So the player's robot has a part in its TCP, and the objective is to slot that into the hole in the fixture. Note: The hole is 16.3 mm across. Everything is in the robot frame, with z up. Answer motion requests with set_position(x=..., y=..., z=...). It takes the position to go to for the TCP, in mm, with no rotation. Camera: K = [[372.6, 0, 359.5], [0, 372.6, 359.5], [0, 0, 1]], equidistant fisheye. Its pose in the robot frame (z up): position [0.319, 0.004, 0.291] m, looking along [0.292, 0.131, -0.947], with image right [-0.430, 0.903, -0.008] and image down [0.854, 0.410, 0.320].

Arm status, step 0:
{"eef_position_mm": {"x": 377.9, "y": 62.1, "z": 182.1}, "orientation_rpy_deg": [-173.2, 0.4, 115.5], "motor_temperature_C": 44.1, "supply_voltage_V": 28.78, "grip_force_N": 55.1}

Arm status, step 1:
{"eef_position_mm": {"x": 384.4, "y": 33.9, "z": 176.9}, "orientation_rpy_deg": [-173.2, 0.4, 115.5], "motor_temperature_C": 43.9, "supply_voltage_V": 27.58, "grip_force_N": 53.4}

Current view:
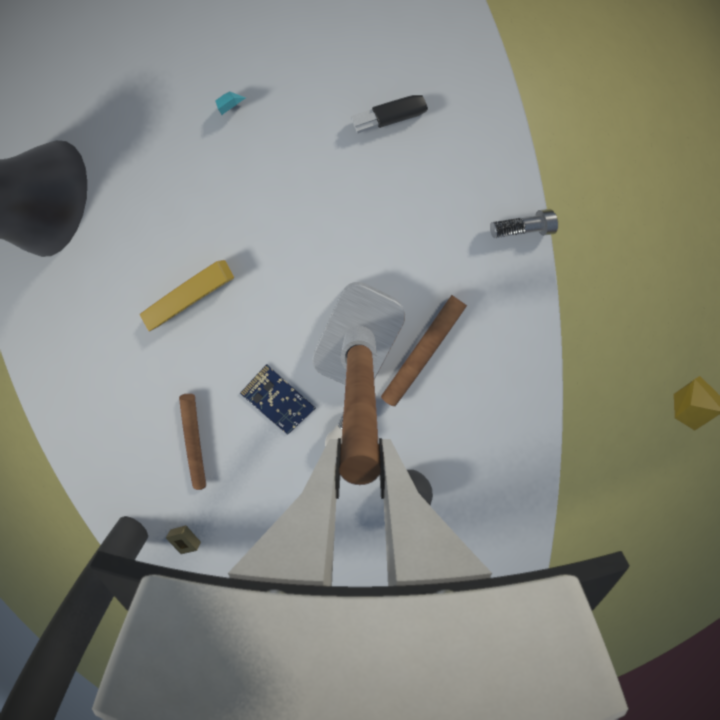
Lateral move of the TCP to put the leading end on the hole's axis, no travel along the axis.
set_position(x=389.3, y=35.4, z=176.9)

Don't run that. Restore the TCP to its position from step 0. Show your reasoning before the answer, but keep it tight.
Now at {"x": 384.4, "y": 33.9, "z": 176.9}
Move by {"x": -6.5, "y": 28.2, "z": 5.2}
x: 384.4 - 6.5 = 377.9
y: 33.9 + 28.2 = 62.1
z: 176.9 + 5.2 = 182.1
Final answer: set_position(x=377.9, y=62.1, z=182.1)
